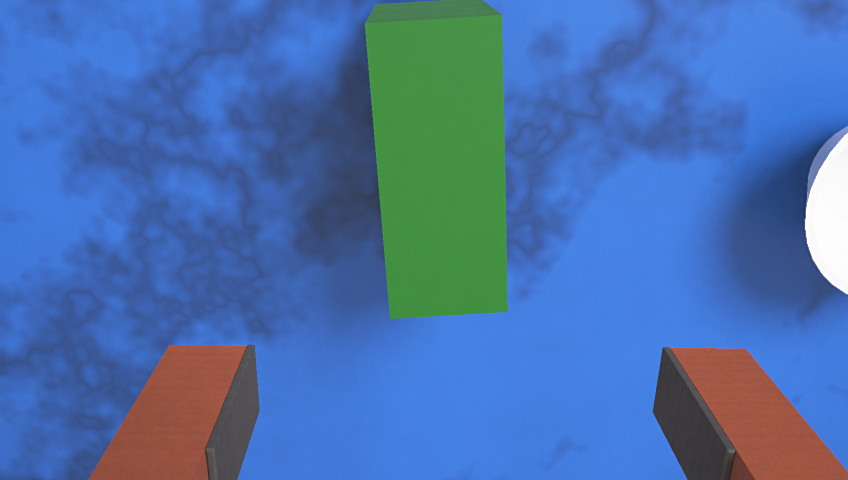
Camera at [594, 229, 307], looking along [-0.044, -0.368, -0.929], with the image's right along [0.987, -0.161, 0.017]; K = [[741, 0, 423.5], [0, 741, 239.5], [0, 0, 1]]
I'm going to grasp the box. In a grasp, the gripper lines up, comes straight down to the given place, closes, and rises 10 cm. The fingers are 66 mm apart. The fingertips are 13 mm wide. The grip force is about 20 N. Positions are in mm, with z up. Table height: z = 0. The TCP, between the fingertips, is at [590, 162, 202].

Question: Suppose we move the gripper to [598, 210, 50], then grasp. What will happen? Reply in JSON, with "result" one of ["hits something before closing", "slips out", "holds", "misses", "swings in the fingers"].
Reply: {"result": "holds"}

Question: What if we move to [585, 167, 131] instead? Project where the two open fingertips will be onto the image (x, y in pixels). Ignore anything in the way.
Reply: [284, 210] and [546, 213]

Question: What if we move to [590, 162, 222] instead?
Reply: [229, 456] and [701, 457]

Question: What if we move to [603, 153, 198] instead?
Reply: [347, 398] and [725, 399]

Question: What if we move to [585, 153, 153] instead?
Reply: [287, 301] and [572, 304]

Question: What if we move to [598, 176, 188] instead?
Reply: [296, 264] and [674, 268]
